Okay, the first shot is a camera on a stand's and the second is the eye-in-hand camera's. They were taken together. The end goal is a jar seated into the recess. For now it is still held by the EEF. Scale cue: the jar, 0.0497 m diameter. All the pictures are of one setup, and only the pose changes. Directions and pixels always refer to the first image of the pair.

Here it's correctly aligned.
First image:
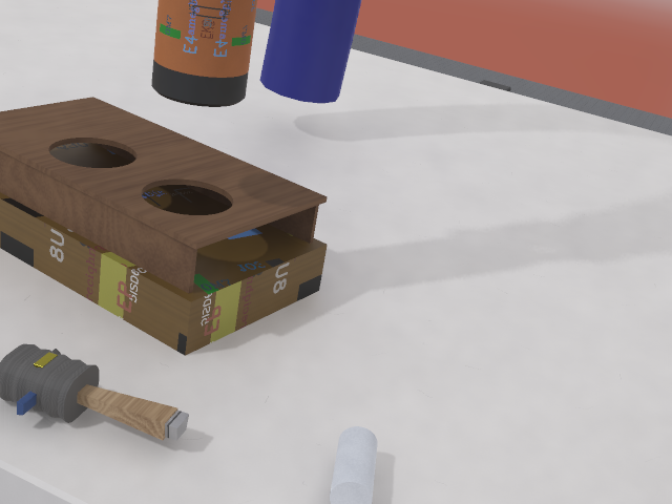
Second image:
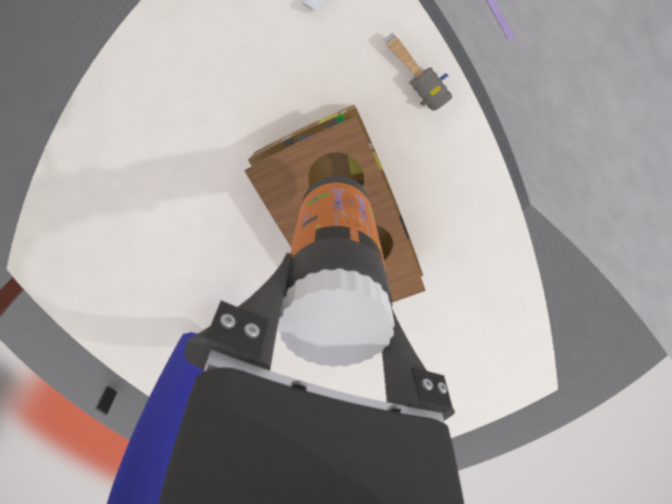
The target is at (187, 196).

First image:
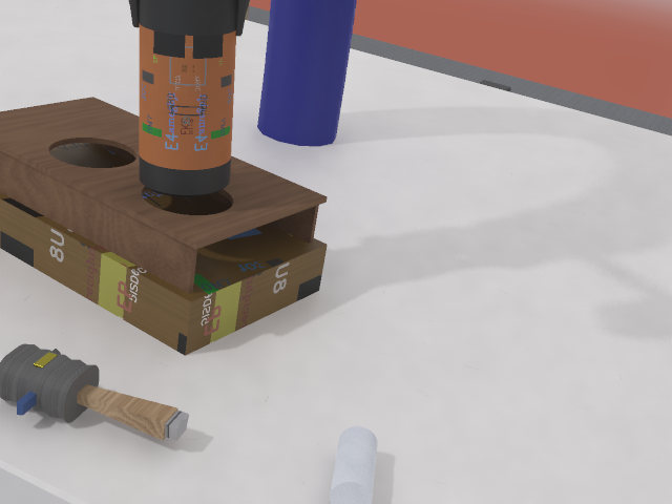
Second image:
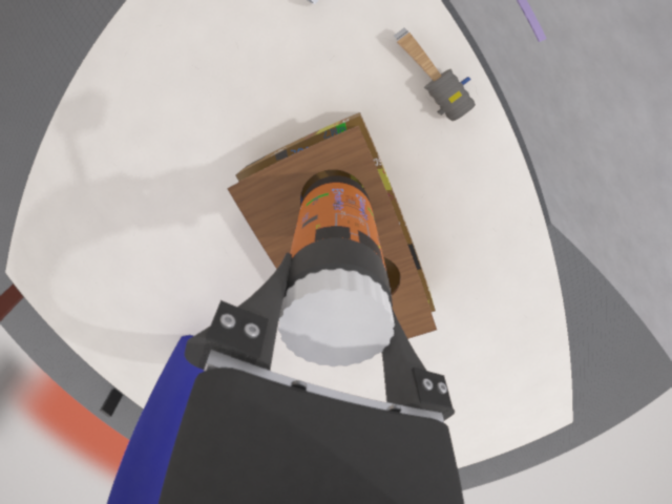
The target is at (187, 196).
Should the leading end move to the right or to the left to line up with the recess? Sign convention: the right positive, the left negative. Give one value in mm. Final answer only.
2.5

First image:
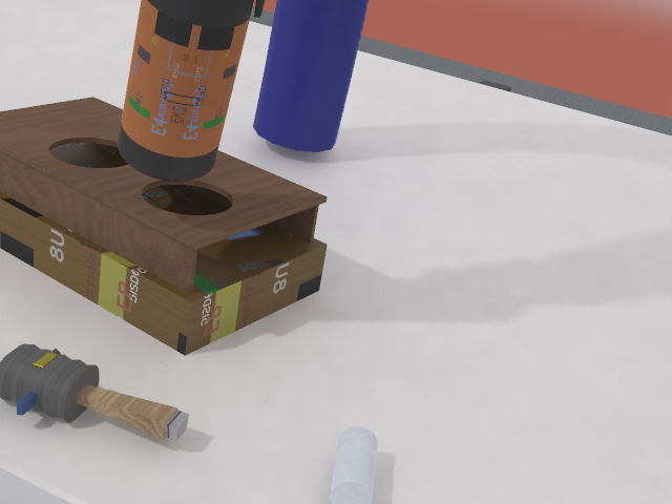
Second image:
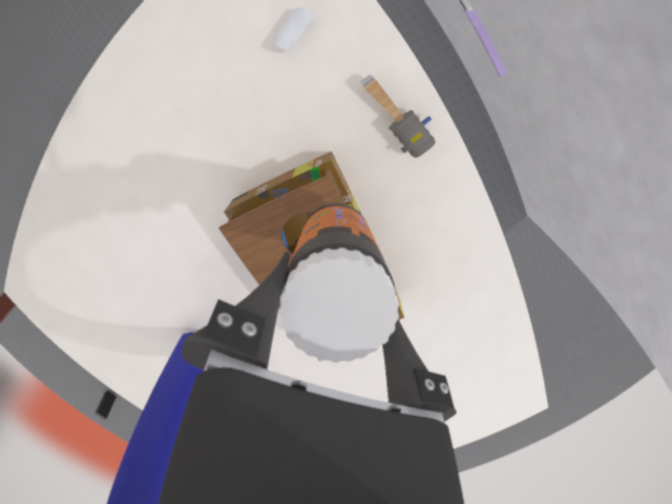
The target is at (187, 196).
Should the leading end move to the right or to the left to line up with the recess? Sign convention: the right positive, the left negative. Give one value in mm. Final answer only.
13.3
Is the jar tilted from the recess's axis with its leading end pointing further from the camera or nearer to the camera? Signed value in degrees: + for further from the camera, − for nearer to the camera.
14.0

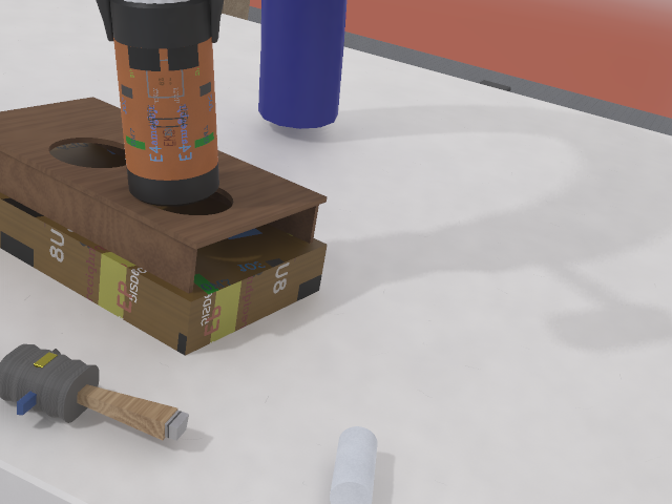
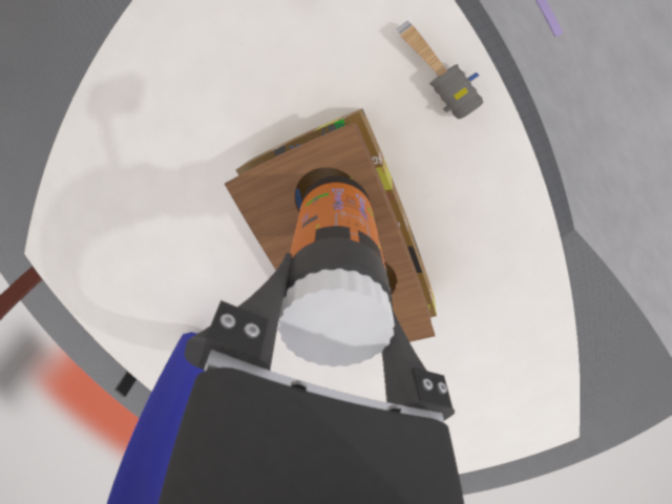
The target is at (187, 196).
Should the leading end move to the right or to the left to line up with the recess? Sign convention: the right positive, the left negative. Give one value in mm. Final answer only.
7.6
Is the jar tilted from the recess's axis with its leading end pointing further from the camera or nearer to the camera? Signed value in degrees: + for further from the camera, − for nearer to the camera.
2.9

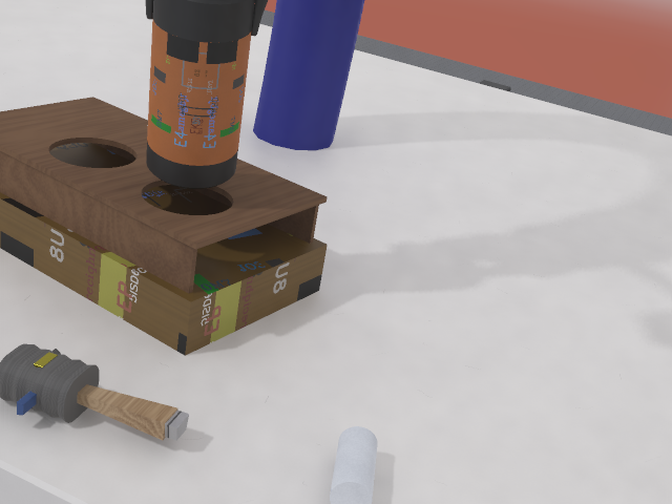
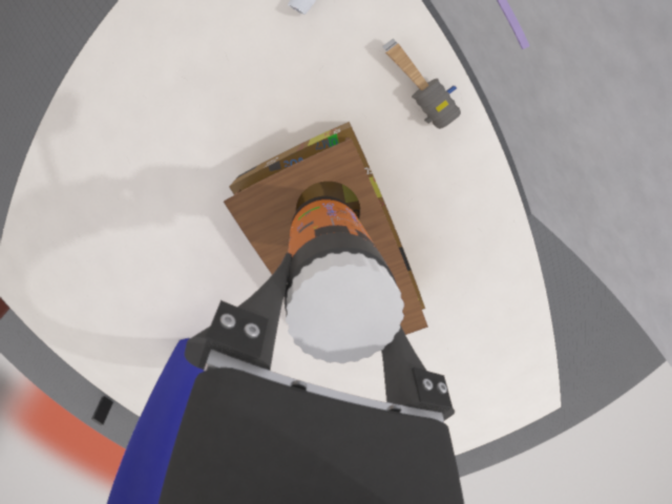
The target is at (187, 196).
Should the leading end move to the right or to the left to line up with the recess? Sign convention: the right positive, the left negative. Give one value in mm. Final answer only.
-0.2
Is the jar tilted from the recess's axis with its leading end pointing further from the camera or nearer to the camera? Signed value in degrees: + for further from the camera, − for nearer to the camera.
11.5

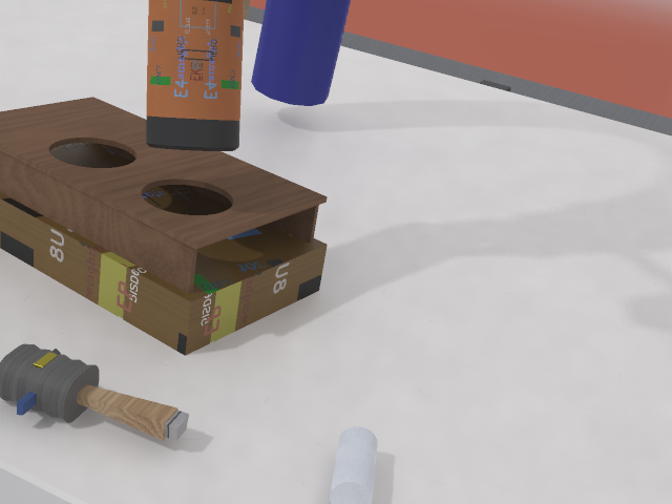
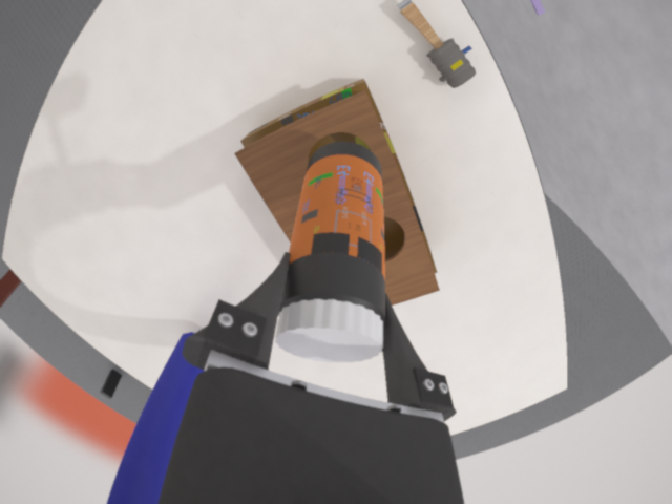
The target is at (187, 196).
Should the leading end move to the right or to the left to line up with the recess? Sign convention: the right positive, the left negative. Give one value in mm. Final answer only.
0.1
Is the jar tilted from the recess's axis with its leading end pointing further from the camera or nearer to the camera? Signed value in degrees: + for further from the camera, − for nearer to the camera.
-16.9
